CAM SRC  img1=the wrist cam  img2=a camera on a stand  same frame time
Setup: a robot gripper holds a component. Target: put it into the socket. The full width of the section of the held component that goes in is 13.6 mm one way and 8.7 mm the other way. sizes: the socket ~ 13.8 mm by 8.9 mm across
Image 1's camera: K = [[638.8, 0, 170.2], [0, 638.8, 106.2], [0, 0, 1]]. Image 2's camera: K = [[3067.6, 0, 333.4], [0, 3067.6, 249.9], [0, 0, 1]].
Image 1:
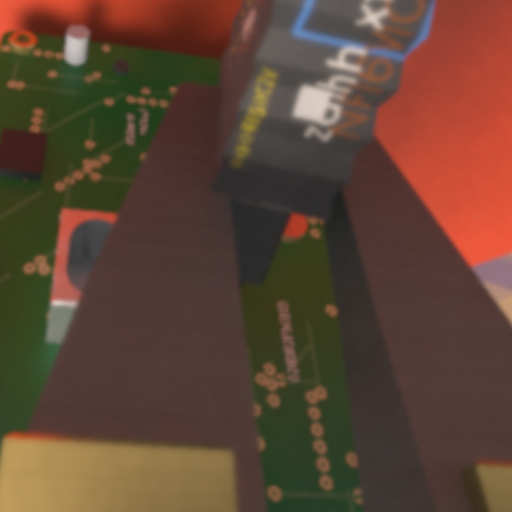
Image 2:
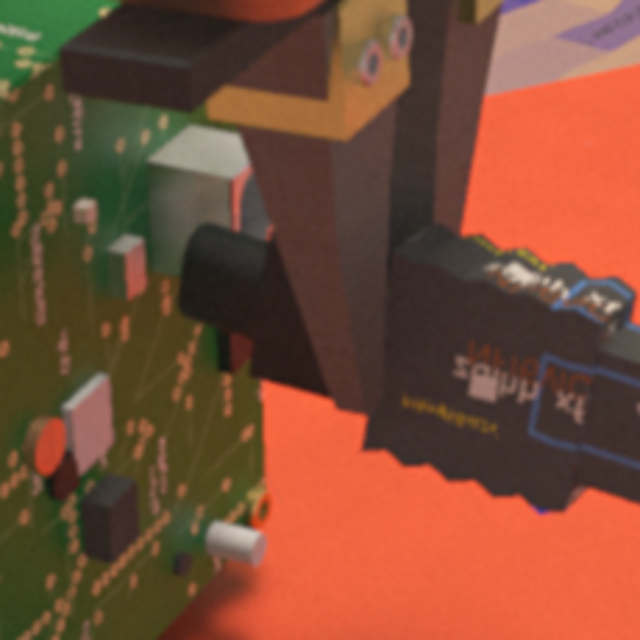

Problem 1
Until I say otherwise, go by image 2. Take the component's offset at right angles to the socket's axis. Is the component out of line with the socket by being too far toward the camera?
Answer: Yes
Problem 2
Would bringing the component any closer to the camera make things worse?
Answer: Yes
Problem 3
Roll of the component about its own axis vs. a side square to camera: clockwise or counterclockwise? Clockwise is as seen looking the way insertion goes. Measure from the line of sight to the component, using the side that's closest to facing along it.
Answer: counterclockwise
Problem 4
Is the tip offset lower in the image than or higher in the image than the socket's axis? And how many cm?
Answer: lower, 0.9 cm
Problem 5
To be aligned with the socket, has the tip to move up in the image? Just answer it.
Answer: yes
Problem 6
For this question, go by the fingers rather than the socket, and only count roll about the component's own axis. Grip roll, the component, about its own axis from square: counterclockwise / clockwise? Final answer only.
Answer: clockwise
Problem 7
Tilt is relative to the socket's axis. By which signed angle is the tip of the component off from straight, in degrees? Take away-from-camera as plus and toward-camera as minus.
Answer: -2.9°
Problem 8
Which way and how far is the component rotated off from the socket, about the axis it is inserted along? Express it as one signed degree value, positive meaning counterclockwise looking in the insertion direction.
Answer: -8.8°
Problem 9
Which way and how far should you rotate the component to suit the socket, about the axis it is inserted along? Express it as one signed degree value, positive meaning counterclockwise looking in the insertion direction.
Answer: +8.8°
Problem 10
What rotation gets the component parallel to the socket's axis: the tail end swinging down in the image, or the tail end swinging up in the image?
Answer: up
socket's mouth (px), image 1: (96, 255)
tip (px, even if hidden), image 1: (213, 269)
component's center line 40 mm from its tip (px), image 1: (291, 67)
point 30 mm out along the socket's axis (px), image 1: (123, 126)
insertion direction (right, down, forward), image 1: [-0.19, 0.70, 0.69]
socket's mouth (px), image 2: (254, 215)
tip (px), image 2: (194, 268)
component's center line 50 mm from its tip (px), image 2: (539, 381)
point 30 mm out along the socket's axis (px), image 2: (453, 257)
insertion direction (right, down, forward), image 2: [-0.90, -0.19, 0.40]
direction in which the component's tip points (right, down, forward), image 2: [-0.89, -0.28, 0.35]
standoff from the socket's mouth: 0.1 cm
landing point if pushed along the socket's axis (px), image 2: (188, 267)
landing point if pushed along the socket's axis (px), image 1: (212, 271)
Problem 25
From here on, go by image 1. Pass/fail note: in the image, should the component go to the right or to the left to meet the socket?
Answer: To the left
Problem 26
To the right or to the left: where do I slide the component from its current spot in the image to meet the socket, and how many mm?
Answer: To the left, 18 mm
